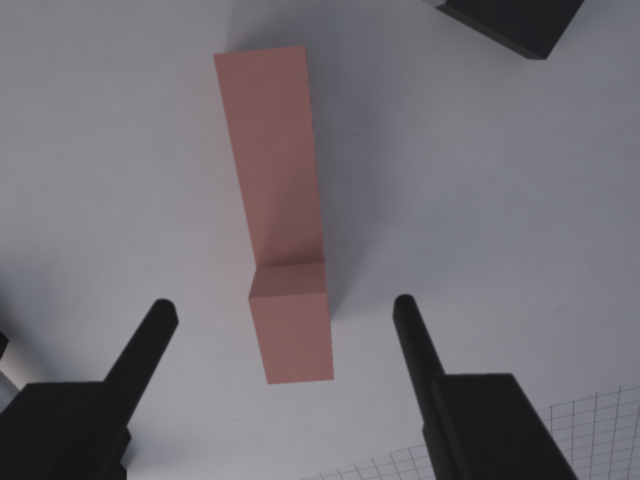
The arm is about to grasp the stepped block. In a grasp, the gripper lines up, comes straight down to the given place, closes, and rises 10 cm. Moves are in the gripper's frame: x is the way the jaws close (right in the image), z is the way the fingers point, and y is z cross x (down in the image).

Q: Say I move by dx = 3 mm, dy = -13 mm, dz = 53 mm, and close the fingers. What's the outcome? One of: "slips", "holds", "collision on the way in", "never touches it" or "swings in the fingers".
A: never touches it

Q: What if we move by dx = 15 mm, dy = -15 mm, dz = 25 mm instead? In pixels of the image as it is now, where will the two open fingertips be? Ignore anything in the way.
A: (237, 229) and (423, 226)

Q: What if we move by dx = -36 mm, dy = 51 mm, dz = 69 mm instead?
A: (176, 302) and (294, 300)

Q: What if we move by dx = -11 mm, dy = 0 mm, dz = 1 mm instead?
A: (145, 308) and (357, 304)

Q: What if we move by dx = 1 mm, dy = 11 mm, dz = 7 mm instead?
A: (196, 323) and (388, 319)

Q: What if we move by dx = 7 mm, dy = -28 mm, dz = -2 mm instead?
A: (180, 228) and (429, 224)

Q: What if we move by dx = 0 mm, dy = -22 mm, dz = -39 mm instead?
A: (75, 356) and (447, 349)

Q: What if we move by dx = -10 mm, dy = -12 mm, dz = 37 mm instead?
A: (179, 222) and (349, 219)
